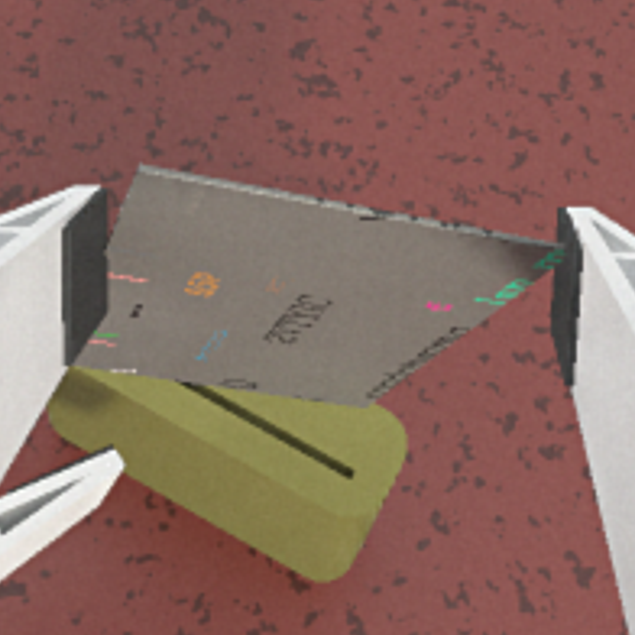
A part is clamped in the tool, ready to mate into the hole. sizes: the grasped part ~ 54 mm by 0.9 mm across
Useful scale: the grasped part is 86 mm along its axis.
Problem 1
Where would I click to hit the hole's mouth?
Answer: (222, 401)
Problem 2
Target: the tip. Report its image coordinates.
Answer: (217, 384)
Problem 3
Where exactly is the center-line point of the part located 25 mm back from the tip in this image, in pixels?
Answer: (249, 346)
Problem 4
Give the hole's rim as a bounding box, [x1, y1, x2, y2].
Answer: [92, 326, 353, 479]
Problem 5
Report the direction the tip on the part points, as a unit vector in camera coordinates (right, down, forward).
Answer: [-0.33, 0.41, 0.85]
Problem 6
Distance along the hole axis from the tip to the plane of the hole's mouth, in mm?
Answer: 14.6 mm
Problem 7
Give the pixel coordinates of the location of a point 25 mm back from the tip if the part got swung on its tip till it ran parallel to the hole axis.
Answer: (220, 330)
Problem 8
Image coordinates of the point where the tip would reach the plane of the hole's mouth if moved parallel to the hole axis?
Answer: (215, 411)
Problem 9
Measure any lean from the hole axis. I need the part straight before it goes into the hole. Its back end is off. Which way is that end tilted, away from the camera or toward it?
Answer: Toward the camera.
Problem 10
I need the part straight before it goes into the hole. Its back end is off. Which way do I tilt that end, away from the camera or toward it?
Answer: Away from the camera.
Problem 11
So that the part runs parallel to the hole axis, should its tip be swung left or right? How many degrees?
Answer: 11° right
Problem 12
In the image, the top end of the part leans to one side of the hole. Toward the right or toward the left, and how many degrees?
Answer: Toward the right, 11°
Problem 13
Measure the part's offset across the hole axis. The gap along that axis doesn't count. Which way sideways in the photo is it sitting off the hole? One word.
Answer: left
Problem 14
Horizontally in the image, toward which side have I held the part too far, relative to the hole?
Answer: The left.
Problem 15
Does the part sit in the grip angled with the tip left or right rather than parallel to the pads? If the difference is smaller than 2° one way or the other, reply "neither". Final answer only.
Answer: left
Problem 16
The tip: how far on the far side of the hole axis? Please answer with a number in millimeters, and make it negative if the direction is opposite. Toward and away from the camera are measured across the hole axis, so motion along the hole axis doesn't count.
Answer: -2.0
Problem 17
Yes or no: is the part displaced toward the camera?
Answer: Yes
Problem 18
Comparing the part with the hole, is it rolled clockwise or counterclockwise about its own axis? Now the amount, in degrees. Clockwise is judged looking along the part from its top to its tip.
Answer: 25° counterclockwise
